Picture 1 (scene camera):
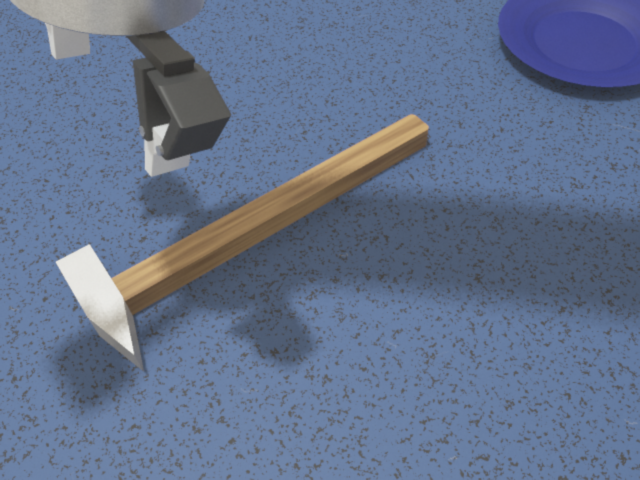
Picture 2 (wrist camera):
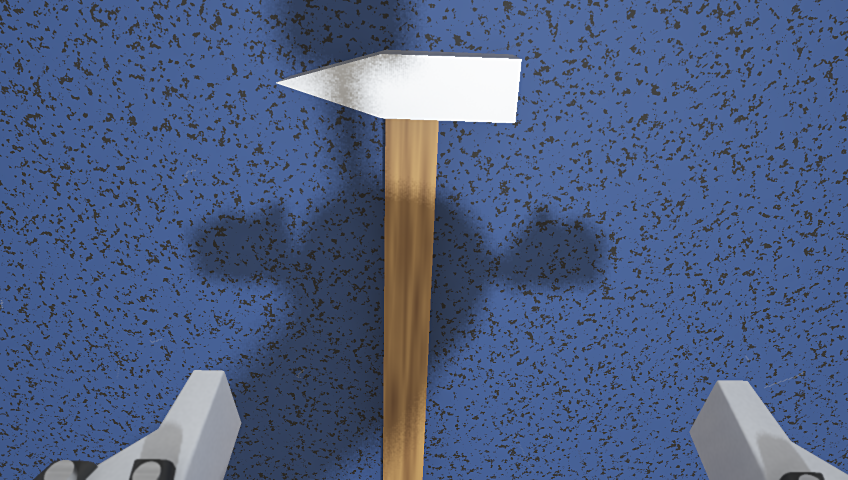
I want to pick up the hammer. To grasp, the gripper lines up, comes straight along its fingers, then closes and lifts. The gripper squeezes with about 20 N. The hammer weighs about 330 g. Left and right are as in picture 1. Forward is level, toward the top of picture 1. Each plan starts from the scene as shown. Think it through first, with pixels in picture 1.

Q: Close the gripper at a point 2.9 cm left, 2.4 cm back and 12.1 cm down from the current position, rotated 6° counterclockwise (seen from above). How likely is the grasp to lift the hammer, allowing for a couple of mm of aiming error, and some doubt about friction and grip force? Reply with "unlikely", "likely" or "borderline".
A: Open fingertips: [77, 231] and [165, 328]
Their height above the table: 0.9 cm
Way in: clear.
The fingers overlap it by 1.2 cm from their tips.
Width at the pads: 5.1 cm
Once gripped, the pads press on it about 5° from head-on.
Weight: about 330 g
Center of mass: [132, 284]
The pads can hold that.
Answer: likely

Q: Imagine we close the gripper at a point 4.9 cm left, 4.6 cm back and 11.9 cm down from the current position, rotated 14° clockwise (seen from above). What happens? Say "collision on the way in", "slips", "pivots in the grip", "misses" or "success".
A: Open fingertips: [64, 244] and [94, 377]
Their height above the table: 1.1 cm
Way in: clear.
The fingers overlap it by 1.5 cm from their tips.
They meet a corner or a slope.
That's too steep for friction to hold.
Answer: slips

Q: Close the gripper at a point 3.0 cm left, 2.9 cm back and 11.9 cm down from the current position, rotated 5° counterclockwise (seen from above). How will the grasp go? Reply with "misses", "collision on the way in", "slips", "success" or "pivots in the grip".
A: Open fingertips: [74, 234] and [158, 335]
Their height above the table: 1.1 cm
Way in: clear.
The fingers overlap it by 1.1 cm from their tips.
Width at the pads: 6.0 cm
Once gripped, the pads press on it about 10° from head-on.
Weight: about 330 g
Center of mass: [132, 284]
The pads can hold that.
Answer: success
